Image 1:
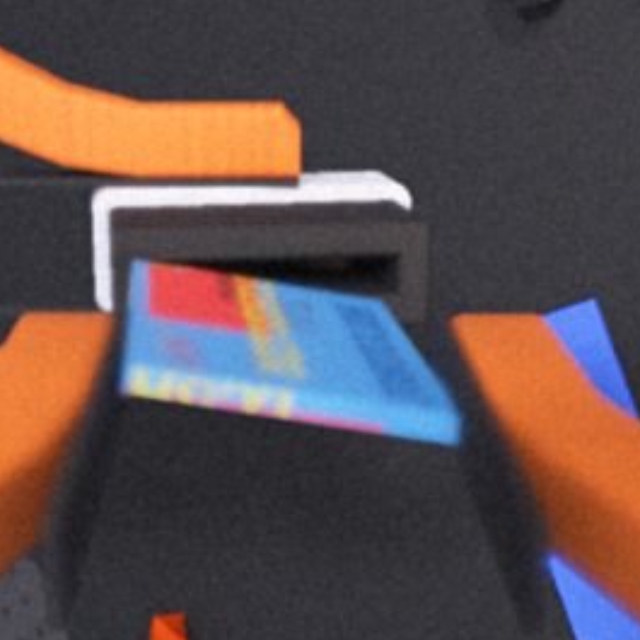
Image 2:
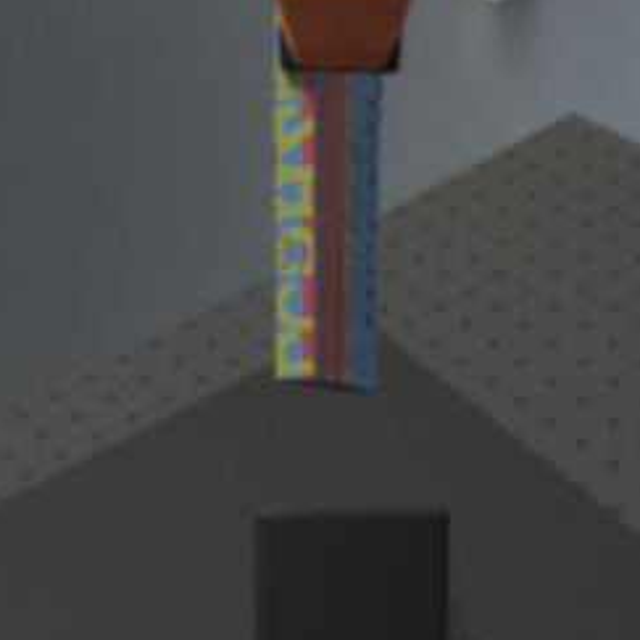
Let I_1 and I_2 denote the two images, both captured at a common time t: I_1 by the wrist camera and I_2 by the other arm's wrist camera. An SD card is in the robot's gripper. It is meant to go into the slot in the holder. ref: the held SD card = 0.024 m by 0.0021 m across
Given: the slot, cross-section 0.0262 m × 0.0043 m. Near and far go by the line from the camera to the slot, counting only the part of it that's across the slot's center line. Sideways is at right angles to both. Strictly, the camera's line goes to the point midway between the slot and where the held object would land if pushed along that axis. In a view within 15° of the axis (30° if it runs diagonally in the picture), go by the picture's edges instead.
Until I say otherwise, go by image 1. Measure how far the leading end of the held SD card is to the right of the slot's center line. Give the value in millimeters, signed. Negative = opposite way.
-2.0
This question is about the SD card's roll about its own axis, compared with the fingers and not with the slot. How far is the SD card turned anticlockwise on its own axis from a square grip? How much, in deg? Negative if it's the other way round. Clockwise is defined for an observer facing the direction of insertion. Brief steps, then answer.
Across its leading end, its midline runs from (132, 269) to (378, 311)
Square in the fingers, that would run from (130, 293) to (381, 288)
So it's rolled about 11° clockwise
So: -11
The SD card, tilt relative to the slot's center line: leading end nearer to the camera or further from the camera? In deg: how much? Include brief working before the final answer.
If it were straight, the SD card would be seen about 17° from end-on
It's seen about 15° from end-on
Its tail end leans 17 - 15 = 2° nearer to the camera, so its leading end points further from the camera
So: 2 degrees further
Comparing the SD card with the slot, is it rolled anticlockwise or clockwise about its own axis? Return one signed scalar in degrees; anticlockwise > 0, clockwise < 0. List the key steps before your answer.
Across its leading end, its midline runs from (132, 269) to (378, 311)
Matched to the slot, that would run from (130, 293) to (381, 288)
So it's rolled about 11° clockwise
So: -11
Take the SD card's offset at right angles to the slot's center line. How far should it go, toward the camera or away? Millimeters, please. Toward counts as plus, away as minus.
-2.2 mm
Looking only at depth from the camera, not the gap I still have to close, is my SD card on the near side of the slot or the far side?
It's on the near side.
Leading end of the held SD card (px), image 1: (256, 290)
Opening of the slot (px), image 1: (273, 279)
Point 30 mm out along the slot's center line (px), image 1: (331, 373)
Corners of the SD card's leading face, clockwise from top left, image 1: (134, 259), (380, 301), (375, 321), (130, 280)
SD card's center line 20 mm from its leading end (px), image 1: (278, 354)
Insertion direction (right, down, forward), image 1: [-0.11, -0.28, 0.95]
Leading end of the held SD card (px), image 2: (333, 388)
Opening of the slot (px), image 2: (345, 505)
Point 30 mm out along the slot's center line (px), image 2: (348, 32)
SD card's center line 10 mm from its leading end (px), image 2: (333, 225)
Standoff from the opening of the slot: 7.6 mm
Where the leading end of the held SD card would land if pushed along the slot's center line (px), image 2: (332, 506)
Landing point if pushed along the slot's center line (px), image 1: (246, 272)
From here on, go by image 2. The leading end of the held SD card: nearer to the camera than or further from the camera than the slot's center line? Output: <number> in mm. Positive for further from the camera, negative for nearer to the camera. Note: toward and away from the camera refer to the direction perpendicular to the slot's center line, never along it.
-2.8
